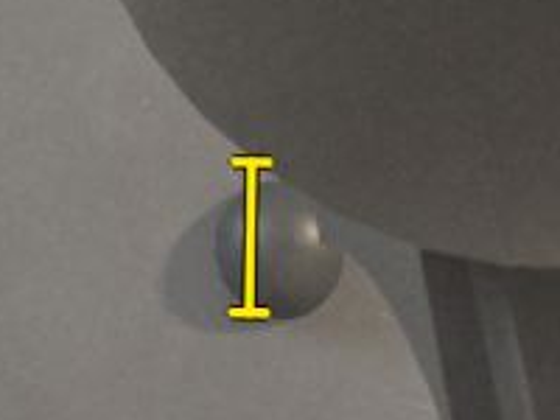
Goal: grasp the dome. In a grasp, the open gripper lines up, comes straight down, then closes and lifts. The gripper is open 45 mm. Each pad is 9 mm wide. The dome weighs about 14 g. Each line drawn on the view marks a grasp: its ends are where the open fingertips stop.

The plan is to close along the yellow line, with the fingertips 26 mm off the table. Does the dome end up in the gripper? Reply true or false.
false
